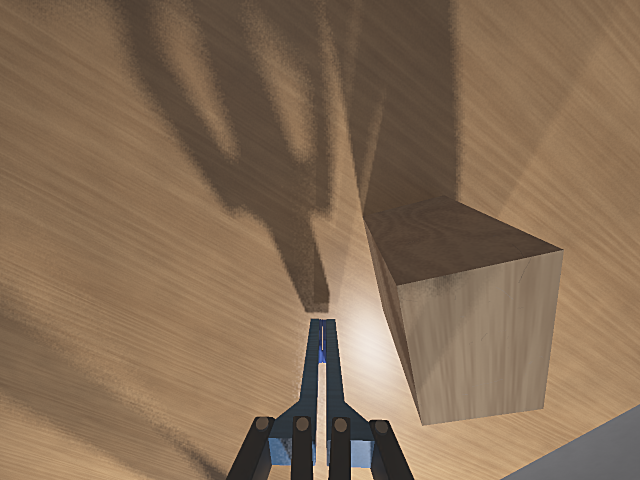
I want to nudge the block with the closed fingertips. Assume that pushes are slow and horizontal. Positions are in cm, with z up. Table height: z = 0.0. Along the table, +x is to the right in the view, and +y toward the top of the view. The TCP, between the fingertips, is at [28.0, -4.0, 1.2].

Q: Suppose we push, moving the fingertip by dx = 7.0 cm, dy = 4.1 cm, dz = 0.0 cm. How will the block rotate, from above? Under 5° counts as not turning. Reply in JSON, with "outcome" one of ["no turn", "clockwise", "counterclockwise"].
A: {"outcome": "counterclockwise"}
